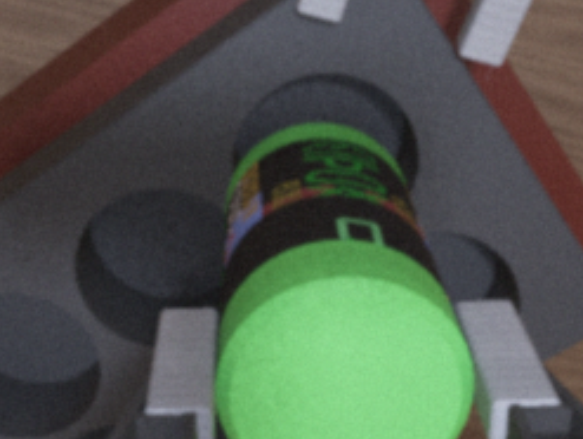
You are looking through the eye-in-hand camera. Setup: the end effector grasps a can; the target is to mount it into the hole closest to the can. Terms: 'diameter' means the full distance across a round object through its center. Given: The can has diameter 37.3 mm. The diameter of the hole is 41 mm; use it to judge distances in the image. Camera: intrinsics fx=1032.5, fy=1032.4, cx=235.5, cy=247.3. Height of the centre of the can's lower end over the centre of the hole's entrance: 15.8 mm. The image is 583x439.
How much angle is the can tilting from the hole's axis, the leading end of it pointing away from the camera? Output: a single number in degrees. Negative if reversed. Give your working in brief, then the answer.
Leading end at (316, 206)
50 mm back along its center line: (333, 324)
If it were straight, that would be at (333, 323)
The difference has a component of 0.2 px further from the camera
At about 5.37 px/mm, that's 0.2 / 5.37 = 0.0 mm
Its tail end leans asin(0.0 / 50) = 0° that way
Answer: 0
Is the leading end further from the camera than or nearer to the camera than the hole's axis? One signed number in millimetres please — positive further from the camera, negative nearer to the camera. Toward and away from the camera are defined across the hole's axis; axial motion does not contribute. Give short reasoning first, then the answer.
Leading end at (316, 206), hole at (325, 164)
Gap along the axis ≈ 15.8 mm
Pushed straight in, it lands at (312, 179)
Its miss has a component of 12.2 px further from the camera
Scale that way ≈ 4.25 px/mm
Offset = 12.2 / 4.25 = 2.9 mm
Answer: 2.9
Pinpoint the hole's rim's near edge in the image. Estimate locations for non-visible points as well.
(310, 74)
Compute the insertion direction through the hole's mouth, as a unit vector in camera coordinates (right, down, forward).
[0.01, -0.42, 0.91]
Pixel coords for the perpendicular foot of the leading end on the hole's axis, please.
(330, 191)
